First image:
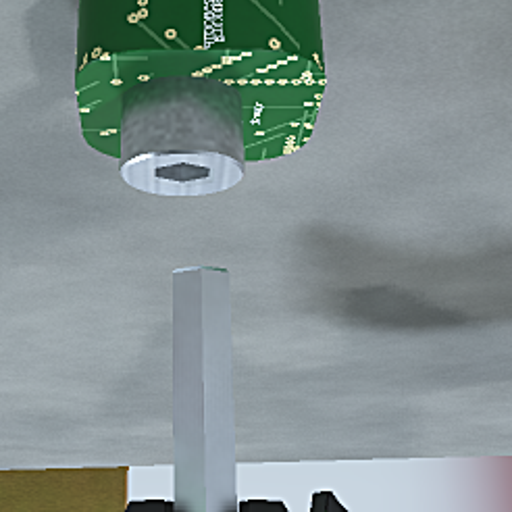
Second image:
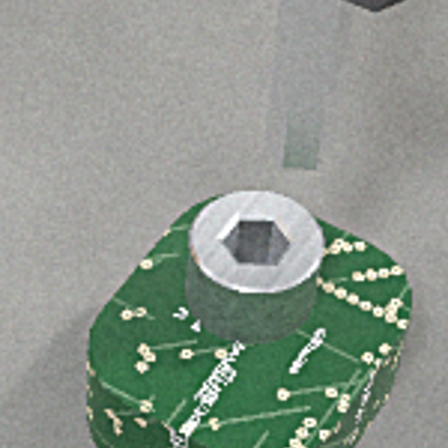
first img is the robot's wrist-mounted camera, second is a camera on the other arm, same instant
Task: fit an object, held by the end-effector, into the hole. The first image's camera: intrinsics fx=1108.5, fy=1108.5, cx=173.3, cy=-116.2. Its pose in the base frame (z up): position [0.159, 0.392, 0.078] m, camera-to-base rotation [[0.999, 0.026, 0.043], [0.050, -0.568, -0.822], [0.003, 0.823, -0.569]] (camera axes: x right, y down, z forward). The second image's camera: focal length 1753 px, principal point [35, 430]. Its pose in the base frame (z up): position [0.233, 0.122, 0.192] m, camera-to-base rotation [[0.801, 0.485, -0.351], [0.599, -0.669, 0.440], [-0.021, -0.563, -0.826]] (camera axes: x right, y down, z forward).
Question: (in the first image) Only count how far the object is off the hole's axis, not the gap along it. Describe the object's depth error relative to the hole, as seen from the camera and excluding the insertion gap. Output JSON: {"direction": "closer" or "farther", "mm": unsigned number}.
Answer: {"direction": "closer", "mm": 3.8}

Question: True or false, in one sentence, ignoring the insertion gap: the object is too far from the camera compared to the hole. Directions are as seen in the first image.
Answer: False, it is not too far from the camera.

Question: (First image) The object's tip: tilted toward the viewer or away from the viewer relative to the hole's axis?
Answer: Toward

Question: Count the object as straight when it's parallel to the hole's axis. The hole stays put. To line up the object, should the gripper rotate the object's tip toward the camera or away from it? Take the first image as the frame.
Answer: Rotate the tip 2° away from the camera.

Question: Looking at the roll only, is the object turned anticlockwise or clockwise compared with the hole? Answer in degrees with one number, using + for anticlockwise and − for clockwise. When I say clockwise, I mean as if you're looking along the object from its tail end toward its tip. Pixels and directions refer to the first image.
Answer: 0

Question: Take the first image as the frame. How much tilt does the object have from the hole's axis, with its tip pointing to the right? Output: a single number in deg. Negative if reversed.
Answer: 0
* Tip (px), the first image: [200, 272]
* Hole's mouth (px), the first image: [182, 175]
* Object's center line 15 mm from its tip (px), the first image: [203, 406]
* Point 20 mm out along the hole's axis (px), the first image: [183, 335]
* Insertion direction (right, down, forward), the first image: [0.00, -0.82, 0.57]
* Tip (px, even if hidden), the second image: [298, 149]
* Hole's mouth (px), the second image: [256, 238]
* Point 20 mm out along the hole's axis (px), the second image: [271, 123]
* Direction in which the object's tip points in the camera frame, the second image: [0.04, 0.53, 0.85]
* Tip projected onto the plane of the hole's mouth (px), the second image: [287, 225]
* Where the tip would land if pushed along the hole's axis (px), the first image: [198, 165]

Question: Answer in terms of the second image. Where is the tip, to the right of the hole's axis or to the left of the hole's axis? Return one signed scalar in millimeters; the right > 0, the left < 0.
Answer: 3.5
